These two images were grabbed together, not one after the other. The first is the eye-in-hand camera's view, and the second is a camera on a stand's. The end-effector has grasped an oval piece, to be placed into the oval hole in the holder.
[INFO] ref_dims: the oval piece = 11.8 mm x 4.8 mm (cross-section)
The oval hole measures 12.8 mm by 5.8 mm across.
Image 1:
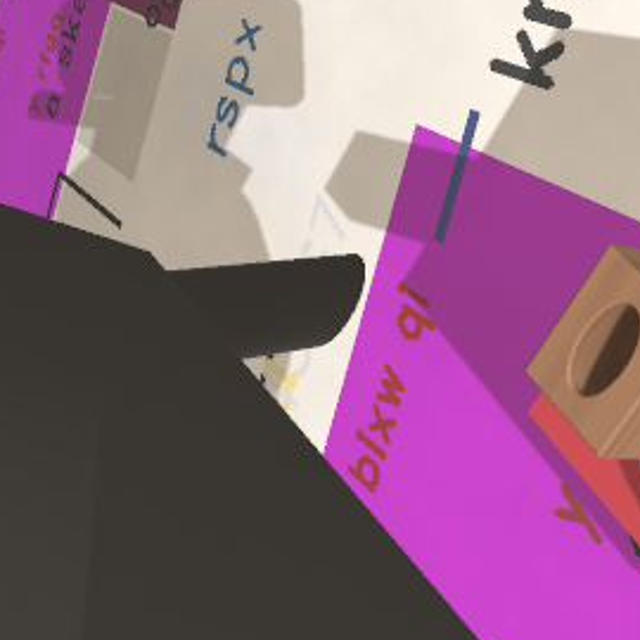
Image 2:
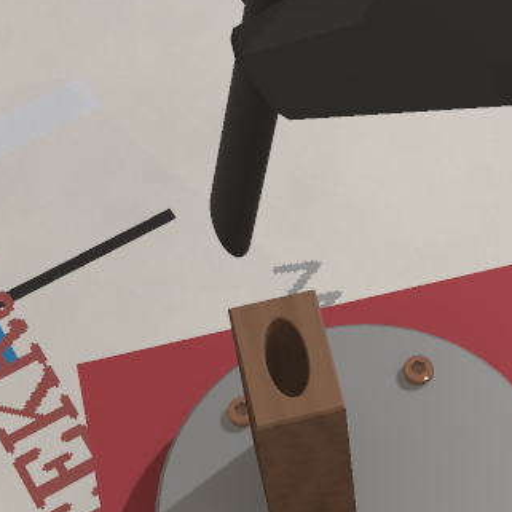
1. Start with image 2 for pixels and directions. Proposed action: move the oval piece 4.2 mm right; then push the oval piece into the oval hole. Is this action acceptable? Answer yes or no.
No. Tilt the oval piece's tail end 12° left, pivoting on its tip. Then make that move, and guide it straight in.
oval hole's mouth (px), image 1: (602, 349)
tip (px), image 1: (334, 300)
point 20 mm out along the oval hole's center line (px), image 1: (479, 340)
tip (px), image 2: (230, 218)
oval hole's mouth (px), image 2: (285, 356)
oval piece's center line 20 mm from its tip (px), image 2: (250, 119)
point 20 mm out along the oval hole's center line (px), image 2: (274, 283)
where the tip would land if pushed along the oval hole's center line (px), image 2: (256, 362)
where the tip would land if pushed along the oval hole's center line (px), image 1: (577, 321)

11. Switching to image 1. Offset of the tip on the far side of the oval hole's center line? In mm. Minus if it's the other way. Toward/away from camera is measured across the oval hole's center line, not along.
3.1
